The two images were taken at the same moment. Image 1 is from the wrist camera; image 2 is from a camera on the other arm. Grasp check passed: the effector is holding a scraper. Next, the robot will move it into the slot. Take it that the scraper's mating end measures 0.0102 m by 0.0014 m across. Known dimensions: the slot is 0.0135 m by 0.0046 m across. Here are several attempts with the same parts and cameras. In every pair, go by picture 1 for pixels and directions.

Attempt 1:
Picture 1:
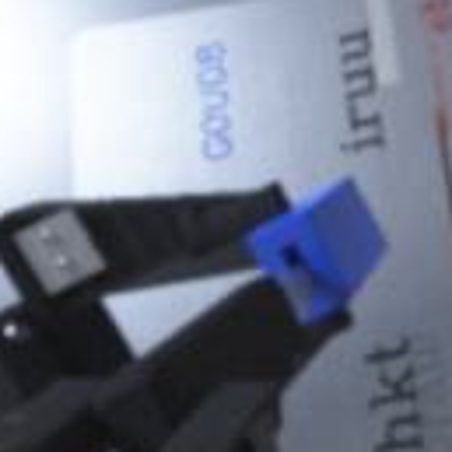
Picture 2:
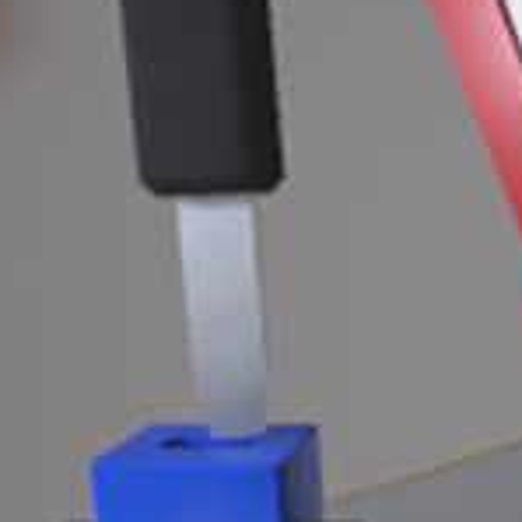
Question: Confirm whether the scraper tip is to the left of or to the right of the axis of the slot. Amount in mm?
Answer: Right, 2.5 mm

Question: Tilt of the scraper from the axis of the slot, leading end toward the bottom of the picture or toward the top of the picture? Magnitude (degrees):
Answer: Down, 5 deg

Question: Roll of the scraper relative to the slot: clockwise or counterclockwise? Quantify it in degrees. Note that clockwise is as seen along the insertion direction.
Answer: Clockwise, 1 deg

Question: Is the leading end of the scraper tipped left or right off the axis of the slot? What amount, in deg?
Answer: Left, 3 deg

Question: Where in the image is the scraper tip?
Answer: [310, 280]

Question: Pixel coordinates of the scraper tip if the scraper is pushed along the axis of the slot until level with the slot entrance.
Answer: [310, 279]

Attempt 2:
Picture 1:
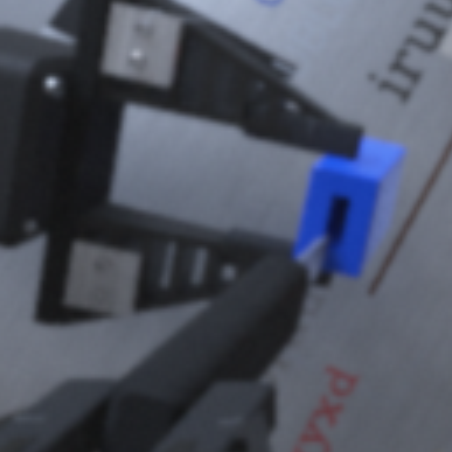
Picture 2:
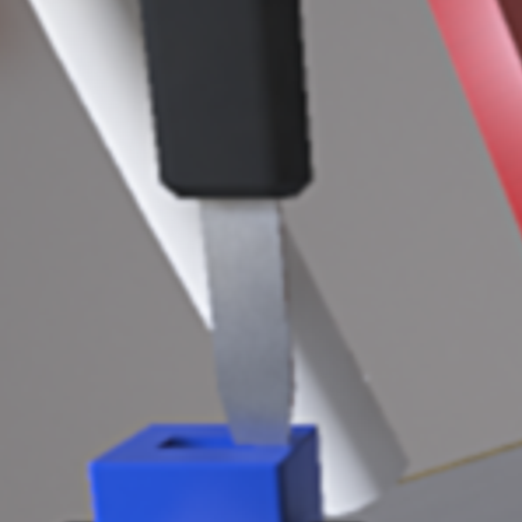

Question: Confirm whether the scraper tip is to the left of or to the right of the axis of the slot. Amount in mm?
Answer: Left, 3.3 mm

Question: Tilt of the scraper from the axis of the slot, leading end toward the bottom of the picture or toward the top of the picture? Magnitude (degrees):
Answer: Down, 1 deg

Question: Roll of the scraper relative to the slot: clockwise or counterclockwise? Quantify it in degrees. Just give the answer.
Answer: Clockwise, 2 deg

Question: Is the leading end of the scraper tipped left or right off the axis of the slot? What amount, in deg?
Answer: Right, 2 deg

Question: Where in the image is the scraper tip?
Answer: [323, 250]

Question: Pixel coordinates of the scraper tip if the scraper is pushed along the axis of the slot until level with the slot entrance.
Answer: [323, 250]

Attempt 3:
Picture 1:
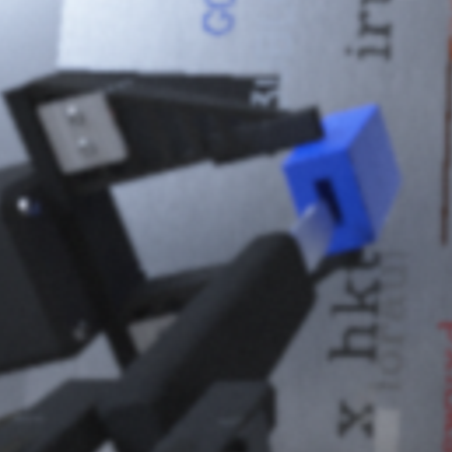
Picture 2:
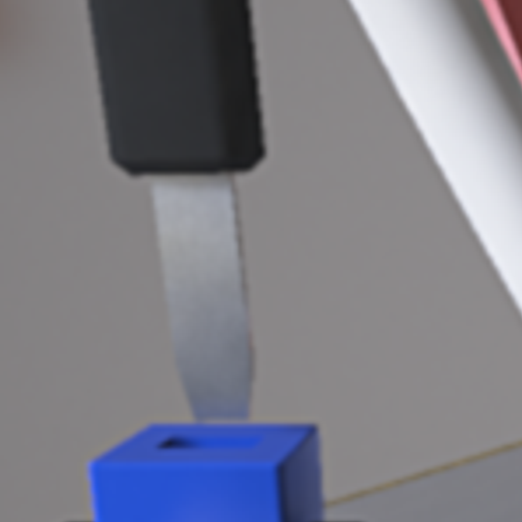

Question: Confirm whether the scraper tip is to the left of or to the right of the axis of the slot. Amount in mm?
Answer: Right, 0.5 mm

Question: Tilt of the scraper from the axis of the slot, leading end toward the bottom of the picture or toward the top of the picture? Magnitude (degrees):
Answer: Down, 1 deg

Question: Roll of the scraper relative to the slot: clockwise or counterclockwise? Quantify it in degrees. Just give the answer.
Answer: Counterclockwise, 1 deg

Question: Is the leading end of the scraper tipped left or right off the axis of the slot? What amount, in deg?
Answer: Right, 2 deg

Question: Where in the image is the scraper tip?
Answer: [328, 215]

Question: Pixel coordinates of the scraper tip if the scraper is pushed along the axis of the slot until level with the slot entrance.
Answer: [331, 210]

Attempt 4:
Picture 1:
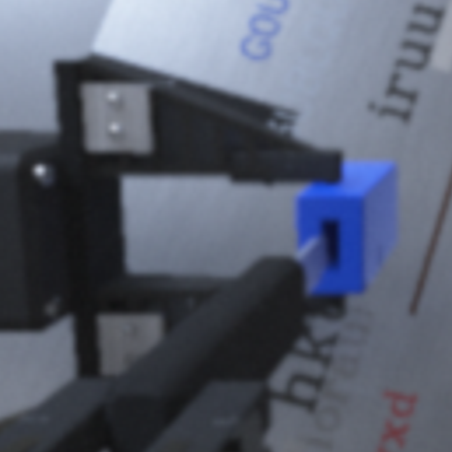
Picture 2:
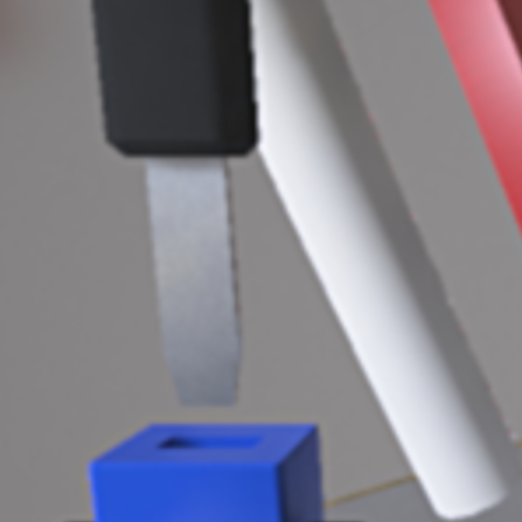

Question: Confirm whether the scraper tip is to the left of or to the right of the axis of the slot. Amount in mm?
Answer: 0.0 mm

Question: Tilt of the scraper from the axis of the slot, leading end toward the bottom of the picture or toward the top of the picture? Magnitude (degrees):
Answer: 0 deg

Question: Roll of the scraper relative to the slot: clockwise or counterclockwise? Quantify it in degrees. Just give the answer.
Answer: 0 deg

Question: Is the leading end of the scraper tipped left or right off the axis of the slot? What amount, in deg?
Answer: 0 deg

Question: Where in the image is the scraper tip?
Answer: [325, 250]

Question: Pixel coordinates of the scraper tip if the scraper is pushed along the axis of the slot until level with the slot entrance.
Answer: [330, 245]

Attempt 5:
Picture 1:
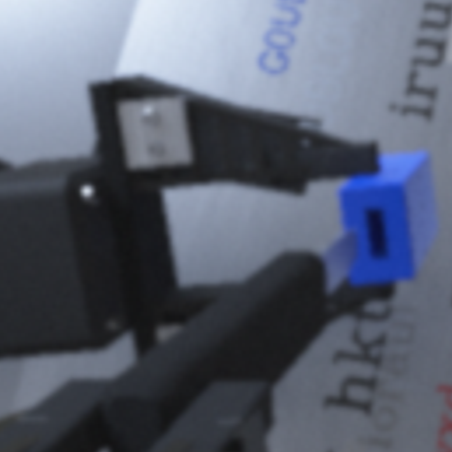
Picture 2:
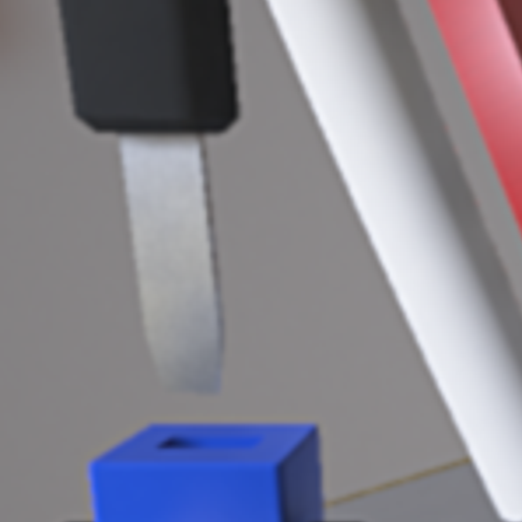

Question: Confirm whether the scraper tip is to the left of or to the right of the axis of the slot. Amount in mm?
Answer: Left, 3.7 mm

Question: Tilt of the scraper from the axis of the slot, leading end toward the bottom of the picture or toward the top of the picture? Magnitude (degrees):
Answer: Up, 1 deg

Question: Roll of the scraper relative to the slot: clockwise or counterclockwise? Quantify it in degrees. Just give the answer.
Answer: Clockwise, 6 deg

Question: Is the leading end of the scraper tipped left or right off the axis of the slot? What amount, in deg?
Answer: Right, 5 deg

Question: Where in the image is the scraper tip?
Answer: [355, 243]

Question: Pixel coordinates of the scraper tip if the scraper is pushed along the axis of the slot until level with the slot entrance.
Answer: [362, 234]
